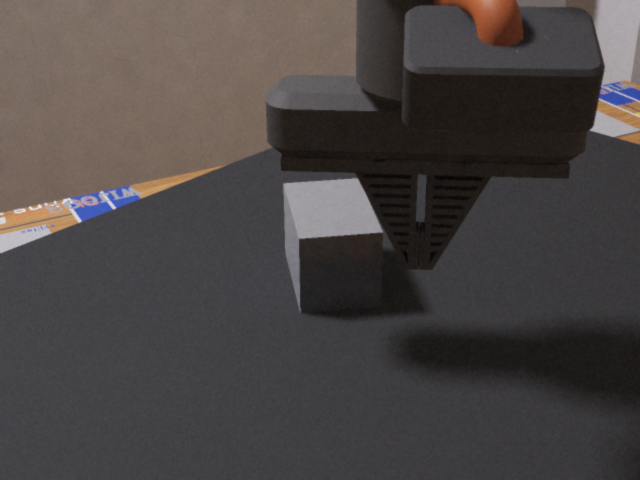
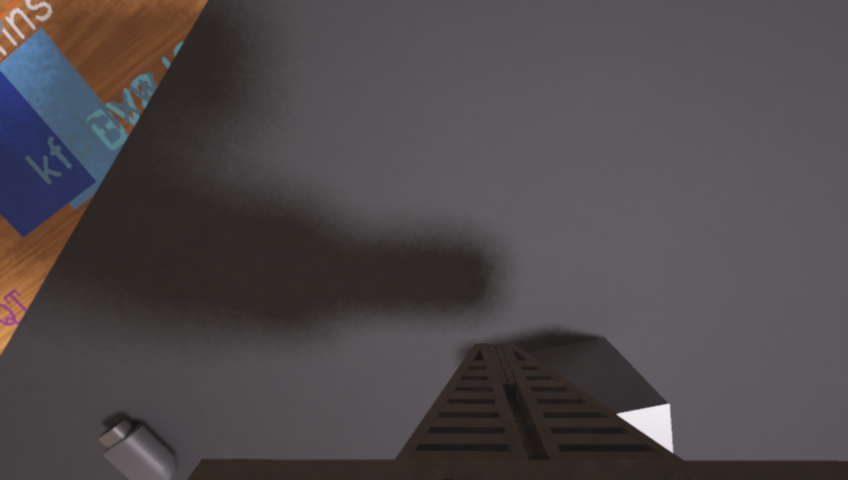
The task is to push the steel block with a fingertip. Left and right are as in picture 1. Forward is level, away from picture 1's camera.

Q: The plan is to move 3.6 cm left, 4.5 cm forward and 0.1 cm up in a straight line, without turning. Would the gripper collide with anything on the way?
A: Yes
